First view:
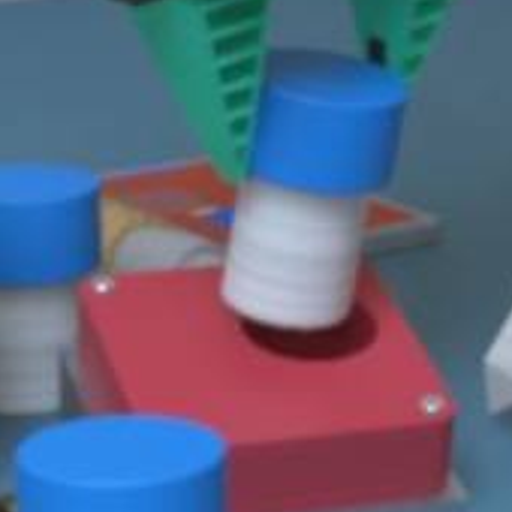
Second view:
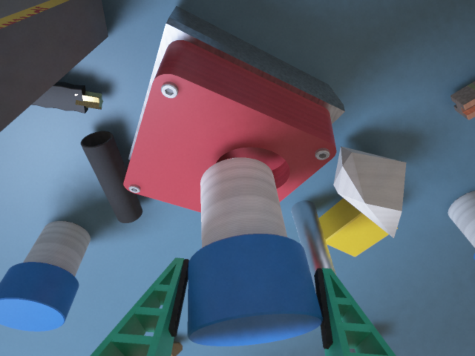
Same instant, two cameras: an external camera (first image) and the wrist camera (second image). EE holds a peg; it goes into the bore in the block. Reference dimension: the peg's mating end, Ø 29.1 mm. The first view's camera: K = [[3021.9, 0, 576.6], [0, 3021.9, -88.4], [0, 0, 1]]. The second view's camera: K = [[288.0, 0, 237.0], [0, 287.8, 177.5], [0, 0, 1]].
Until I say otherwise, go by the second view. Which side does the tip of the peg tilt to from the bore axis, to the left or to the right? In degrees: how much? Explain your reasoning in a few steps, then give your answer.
Tip at [237, 180]
50 mm back along its center line: [253, 312]
If it were straight, that would be at [225, 315]
The difference has a component of 27.9 px to the right
At about 3.39 px/mm, that's 27.9 / 3.39 = 8.2 mm
Its tail end leans asin(8.2 / 50) = 9° that way, so its tip points to the left
Answer: 9° left
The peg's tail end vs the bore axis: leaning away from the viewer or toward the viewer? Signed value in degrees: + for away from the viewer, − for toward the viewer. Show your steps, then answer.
If it were straight, the peg would be seen about 54° from end-on
It's seen about 51° from end-on
Its tail end leans 54 - 51 = 3° toward the viewer, so its tip points away from the viewer
Answer: -3
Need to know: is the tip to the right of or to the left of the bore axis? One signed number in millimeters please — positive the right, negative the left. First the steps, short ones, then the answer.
Tip at [237, 180], bore at [251, 172]
Gap along the axis ≈ 6.1 mm
Pushed straight in, it lands at [238, 168]
Its miss has a component of 14.1 px to the left
Scale that way ≈ 2.4 px/mm
Offset = 14.1 / 2.4 = 5.9 mm
Answer: -5.9
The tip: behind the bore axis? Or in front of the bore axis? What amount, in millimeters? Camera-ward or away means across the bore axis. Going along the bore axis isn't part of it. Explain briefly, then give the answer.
The second view: tip at [237, 180], bore at [251, 172]
The first view: tip at [284, 304], bore at [309, 324]
Let g be the gap along the axis, d the offset away from the second view's camera, and s the offset to the right in the second view
s ≈ -5.9 mm
In the second view it looks 3.2 mm out along the axis: 0.79 g + 0.61 d + 0.02 s = 3.2
In the first view it looks 4.1 mm out along the axis: 0.86 g - 0.37 d + 0.36 s = 4.1
Solving: g = 6.2 mm, d = -2.5 mm
Answer: 2.5 mm in front
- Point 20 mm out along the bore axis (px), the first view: [316, 248]
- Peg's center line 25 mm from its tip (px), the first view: [302, 202]
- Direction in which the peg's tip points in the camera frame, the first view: [-0.19, 0.95, 0.24]
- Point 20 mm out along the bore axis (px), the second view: [249, 214]
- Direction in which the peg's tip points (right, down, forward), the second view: [-0.10, -0.77, 0.63]
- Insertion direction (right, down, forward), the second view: [0.07, -0.80, 0.60]
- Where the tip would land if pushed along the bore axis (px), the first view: [282, 328]
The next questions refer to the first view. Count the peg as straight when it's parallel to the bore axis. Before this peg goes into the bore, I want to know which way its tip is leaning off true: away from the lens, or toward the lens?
Toward the lens
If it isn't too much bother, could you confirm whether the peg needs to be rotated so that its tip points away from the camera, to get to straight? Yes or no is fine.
Yes
